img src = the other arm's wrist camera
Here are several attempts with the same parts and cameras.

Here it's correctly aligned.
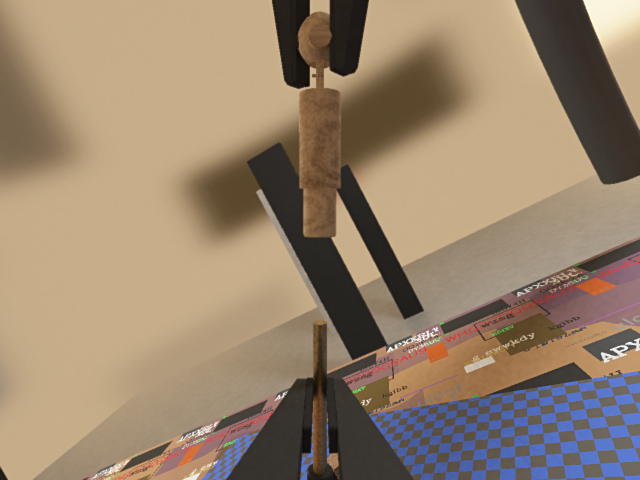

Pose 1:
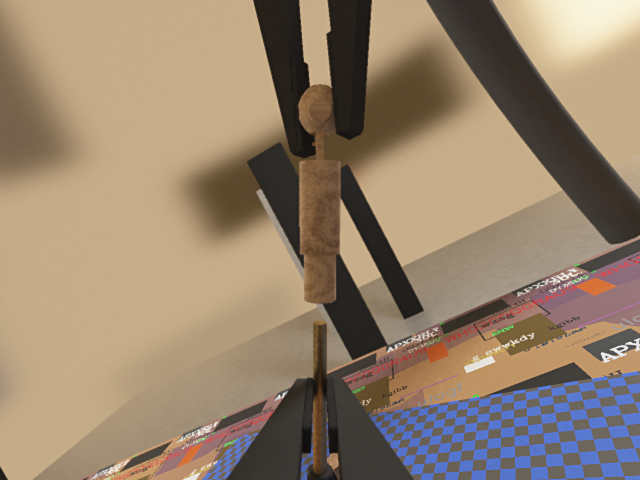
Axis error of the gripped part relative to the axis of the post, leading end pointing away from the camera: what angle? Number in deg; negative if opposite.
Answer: 0

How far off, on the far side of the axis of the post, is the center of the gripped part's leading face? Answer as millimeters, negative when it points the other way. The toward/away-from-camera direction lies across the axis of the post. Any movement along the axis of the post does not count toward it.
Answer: 0.0

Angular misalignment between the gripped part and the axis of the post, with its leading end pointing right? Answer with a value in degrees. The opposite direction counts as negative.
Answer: 0
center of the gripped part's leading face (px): (320, 299)
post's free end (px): (319, 322)
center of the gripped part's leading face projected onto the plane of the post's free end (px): (320, 322)
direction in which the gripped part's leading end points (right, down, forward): [0.00, 1.00, 0.09]
